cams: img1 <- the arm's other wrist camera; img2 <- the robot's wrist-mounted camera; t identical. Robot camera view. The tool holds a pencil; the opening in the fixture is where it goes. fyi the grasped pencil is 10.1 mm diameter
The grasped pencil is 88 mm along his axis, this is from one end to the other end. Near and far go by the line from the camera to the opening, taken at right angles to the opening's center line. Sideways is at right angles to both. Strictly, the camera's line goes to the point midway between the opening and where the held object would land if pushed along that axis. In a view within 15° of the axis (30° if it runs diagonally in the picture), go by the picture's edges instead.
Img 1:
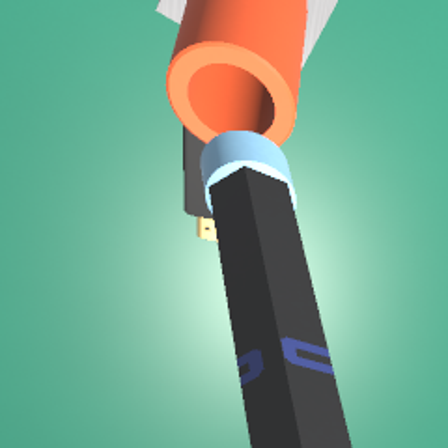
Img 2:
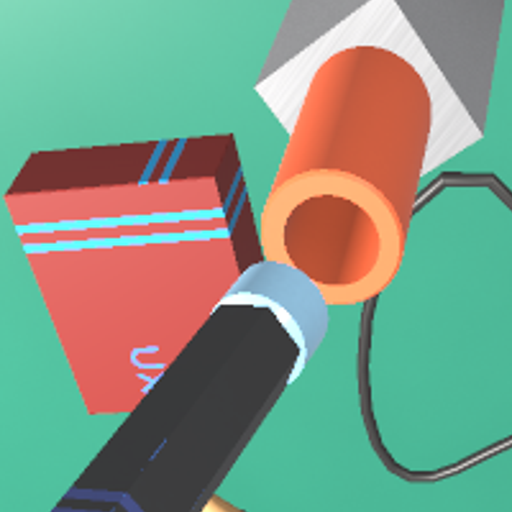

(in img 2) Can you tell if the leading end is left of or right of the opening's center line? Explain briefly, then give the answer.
Leading end at [284, 304], opening at [331, 241]
Gap along the axis ≈ 14.6 mm
Pushed straight in, it lands at [307, 231]
Its miss has a component of 26.0 px left
Scale that way ≈ 9.3 px/mm
Offset = 26.0 / 9.3 = 2.8 mm
=> left
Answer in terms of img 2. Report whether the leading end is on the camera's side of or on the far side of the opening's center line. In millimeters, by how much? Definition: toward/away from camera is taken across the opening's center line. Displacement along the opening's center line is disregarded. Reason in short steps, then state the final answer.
Img 2: leading end at [284, 304], opening at [331, 241]
Img 1: leading end at [244, 163], opening at [232, 102]
Let g be the gap along the axis, d the offset away from img 2's camera, and s the offset to the right in img 2
s ≈ -2.8 mm
In img 2 it looks 7.2 mm out along the axis: 0.51 g + 0.86 d + 0.02 s = 7.2
In img 1 it looks 6.5 mm out along the axis: 0.51 g - 0.79 d + 0.35 s = 6.5
Solving: g = 14.5 mm, d = -0.1 mm
=> 0.1 mm to the camera's side
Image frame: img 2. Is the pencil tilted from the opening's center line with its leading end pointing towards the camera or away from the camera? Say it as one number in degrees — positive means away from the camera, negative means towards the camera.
0
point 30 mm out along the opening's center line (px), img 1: [206, 236]
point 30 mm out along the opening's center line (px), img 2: [283, 406]
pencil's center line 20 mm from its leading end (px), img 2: [207, 408]
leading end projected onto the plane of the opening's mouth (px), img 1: [254, 104]
